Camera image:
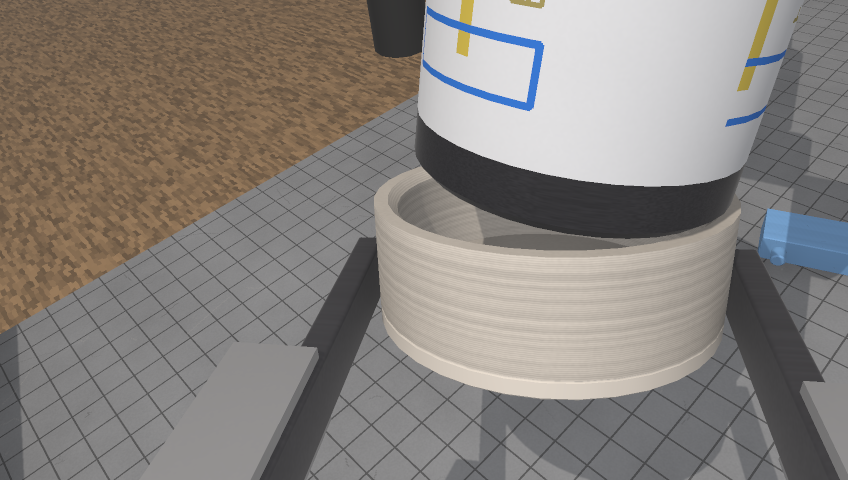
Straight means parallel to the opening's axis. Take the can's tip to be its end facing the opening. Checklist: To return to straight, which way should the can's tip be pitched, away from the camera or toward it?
The tip should be pitched 7° toward the camera.
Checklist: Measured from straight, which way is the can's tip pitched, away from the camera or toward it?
The tip is pitched 7° away from the camera.
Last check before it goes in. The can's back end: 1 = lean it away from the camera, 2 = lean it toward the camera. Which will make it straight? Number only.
1
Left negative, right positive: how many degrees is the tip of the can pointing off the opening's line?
-9°
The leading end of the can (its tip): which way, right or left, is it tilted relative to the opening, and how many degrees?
Left, 9°
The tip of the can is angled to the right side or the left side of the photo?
It is angled to the left side.
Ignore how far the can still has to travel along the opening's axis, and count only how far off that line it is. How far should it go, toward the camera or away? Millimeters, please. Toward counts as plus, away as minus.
-3.1 mm
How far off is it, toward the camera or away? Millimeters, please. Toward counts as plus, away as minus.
+3.1 mm
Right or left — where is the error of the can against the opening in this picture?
Right
